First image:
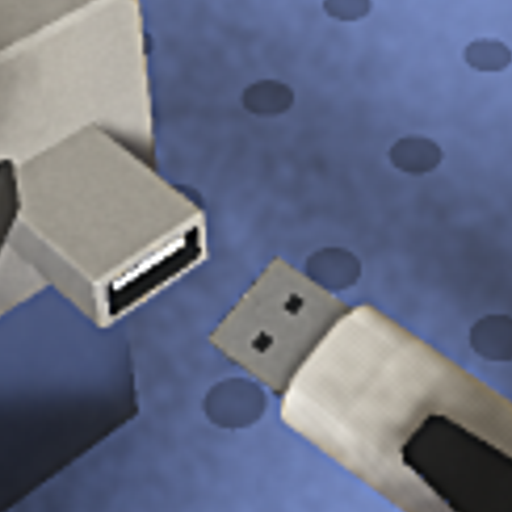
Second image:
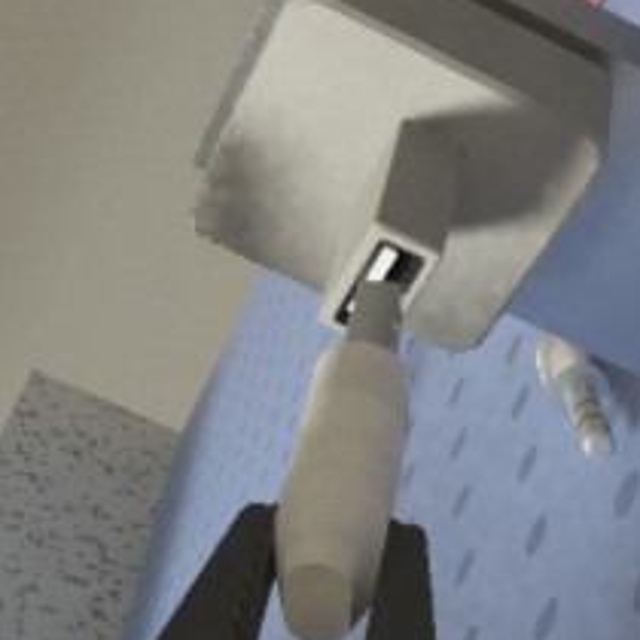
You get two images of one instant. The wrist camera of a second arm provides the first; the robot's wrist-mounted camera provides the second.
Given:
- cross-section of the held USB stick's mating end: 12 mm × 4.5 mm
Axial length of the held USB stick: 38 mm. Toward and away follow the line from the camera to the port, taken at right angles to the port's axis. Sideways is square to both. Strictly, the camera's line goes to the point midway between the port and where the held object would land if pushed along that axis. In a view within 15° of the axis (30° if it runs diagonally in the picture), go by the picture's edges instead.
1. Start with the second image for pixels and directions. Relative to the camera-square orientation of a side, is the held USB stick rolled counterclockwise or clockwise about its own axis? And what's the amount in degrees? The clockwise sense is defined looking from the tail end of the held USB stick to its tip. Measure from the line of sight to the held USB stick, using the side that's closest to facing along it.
Counterclockwise, 7°
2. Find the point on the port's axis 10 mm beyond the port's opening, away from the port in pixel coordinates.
(363, 350)
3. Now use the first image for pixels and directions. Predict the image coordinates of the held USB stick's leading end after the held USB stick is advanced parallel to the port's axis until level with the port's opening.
(183, 251)
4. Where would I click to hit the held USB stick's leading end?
(247, 304)
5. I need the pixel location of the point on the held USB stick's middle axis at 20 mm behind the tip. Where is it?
(381, 401)
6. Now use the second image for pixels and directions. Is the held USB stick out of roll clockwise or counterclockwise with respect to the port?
Counterclockwise
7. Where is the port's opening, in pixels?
(378, 290)
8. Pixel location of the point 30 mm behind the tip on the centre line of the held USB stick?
(332, 536)
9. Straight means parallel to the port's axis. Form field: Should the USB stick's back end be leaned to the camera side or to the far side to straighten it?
The back end should be leaned 4° to the far side.
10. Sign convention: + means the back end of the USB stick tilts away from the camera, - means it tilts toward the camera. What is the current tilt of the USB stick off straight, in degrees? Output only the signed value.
-4
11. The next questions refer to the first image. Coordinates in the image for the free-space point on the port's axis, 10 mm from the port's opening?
(213, 320)
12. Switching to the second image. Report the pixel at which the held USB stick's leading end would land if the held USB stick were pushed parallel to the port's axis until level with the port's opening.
(394, 263)
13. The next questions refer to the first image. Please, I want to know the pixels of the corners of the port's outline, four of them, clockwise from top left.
(108, 286), (196, 227), (198, 256), (112, 315)
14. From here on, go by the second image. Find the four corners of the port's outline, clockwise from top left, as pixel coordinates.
(381, 239), (424, 260), (375, 338), (334, 319)
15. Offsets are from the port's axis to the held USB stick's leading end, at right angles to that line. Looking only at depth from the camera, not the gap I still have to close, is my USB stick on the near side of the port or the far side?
It's on the near side.
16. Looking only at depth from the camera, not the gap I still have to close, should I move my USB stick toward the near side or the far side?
Toward the far side.
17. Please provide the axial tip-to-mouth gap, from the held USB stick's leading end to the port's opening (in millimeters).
10.9 mm
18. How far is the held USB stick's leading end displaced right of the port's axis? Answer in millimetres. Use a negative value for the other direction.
1.0
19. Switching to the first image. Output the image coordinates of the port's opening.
(154, 271)
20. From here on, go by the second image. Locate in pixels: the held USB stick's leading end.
(378, 329)
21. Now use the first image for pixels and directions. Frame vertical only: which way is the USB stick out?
Toward the top
